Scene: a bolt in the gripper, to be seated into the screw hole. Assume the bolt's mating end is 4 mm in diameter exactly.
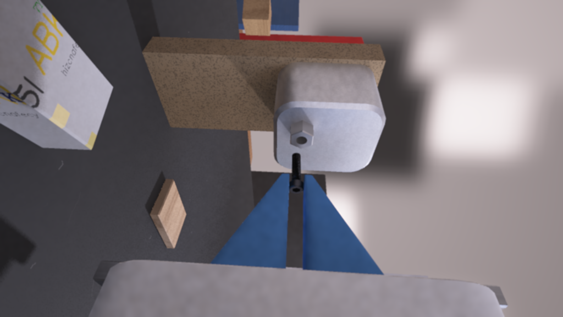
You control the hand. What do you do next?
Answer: Tilt the bolt's rear end 3° toward the camera, pivoting on its tip. Shift the bolt 0.0022 m right and 0.0090 m toward the camera. Then slide it straight in.
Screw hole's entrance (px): (301, 140)
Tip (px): (296, 155)
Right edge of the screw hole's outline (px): (307, 140)
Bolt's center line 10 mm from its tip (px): (296, 173)
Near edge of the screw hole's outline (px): (301, 136)
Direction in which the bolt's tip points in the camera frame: [0.04, -0.80, 0.60]
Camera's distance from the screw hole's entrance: 12.2 cm

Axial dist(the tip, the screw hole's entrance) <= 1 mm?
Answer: Yes
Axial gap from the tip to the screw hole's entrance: 0.0003 m
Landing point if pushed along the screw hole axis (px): (296, 154)
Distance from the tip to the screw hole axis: 0.0093 m
